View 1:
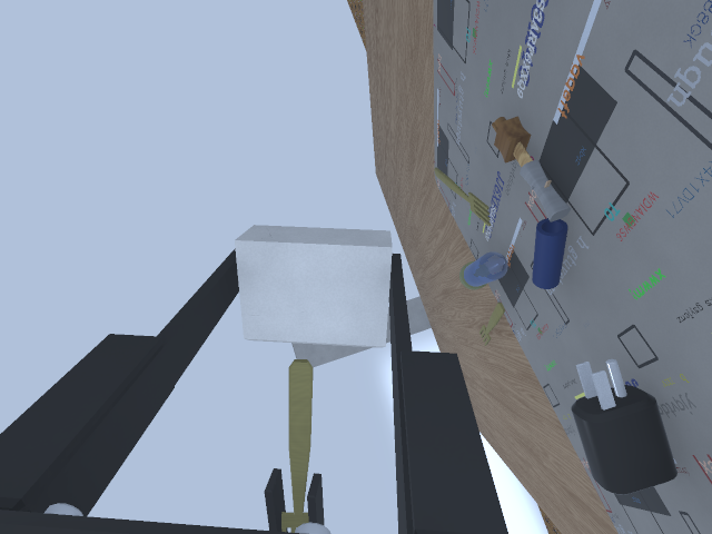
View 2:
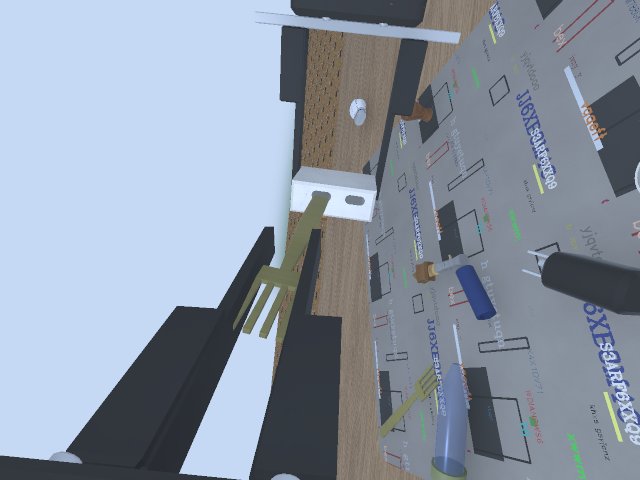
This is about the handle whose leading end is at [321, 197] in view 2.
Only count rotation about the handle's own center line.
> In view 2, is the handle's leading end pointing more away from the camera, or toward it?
Away
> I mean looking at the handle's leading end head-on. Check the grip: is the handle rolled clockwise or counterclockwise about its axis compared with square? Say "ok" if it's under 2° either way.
Counterclockwise
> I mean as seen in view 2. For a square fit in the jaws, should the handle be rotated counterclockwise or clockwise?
Counterclockwise
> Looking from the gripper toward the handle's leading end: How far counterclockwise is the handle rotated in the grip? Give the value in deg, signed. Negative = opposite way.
-10
